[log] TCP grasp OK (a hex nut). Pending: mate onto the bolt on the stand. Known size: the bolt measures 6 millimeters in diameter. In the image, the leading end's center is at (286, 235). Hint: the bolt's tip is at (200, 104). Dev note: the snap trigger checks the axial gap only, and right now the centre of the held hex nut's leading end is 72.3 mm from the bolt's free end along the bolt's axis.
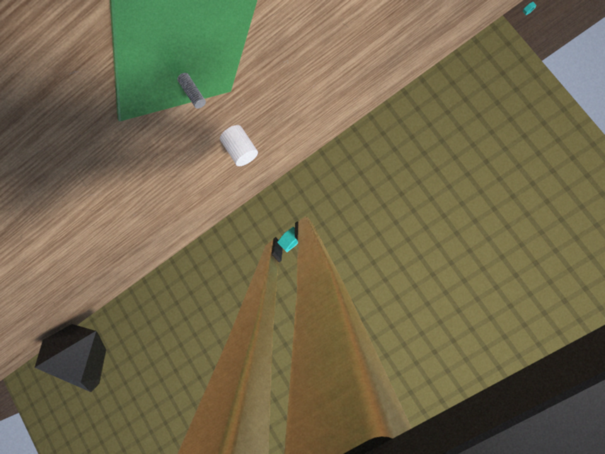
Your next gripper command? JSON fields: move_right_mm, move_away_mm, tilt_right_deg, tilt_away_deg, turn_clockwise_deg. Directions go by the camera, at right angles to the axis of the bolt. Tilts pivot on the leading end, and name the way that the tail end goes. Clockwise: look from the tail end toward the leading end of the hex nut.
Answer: {"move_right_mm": -0.2, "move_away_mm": -0.5, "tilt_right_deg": -11, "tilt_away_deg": 3, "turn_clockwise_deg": 0}

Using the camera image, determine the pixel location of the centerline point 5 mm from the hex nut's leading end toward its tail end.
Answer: (294, 243)

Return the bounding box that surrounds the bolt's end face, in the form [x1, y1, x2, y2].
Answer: [194, 99, 206, 108]

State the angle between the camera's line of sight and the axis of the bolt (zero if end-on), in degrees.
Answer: 59

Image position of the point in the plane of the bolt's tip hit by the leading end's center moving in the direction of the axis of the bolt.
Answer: (201, 104)

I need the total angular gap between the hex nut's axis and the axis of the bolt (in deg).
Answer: 11
